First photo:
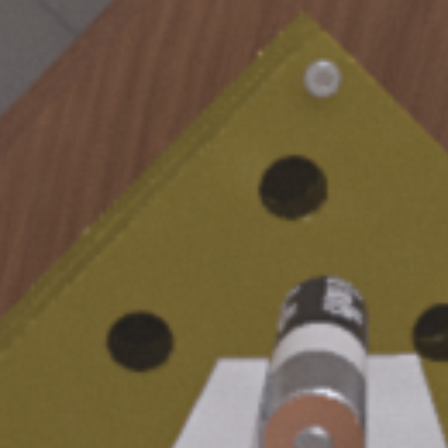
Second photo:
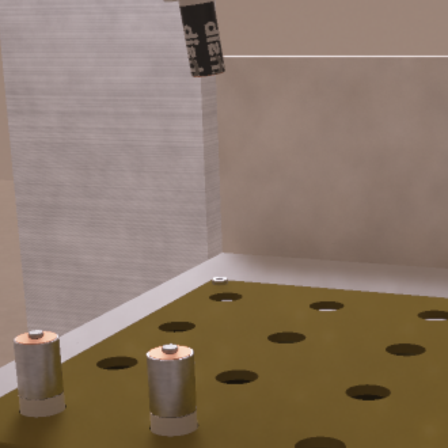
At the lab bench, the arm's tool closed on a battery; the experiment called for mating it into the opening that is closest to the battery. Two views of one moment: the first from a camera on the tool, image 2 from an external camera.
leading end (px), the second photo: [208, 74]
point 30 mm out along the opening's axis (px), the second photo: [222, 206]
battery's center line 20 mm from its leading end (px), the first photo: [319, 368]
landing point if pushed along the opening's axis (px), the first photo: [272, 195]
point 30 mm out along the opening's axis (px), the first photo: [314, 232]
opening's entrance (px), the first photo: [293, 189]
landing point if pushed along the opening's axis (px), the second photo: [217, 298]
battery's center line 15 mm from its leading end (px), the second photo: [200, 24]
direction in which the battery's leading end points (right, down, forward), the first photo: [0.01, -0.20, 0.98]
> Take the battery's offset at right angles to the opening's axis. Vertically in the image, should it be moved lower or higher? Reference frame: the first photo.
Higher
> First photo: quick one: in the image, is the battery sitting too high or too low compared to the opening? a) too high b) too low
b
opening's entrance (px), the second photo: [225, 297]
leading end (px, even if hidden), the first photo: [324, 318]
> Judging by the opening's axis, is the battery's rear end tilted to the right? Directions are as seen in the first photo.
no
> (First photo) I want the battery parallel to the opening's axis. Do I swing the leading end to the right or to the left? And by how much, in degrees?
7.9° left
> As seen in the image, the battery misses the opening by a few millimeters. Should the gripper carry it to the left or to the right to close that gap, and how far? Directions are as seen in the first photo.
To the right, 3 mm
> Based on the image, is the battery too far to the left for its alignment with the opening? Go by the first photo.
Yes
